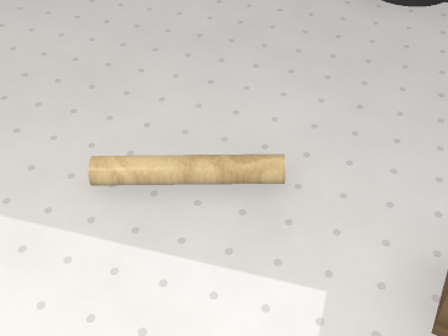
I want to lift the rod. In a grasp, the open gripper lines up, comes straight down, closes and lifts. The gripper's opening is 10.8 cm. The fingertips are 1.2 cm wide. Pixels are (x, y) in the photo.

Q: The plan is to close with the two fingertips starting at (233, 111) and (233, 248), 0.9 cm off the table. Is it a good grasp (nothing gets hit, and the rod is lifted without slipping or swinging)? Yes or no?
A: Yes
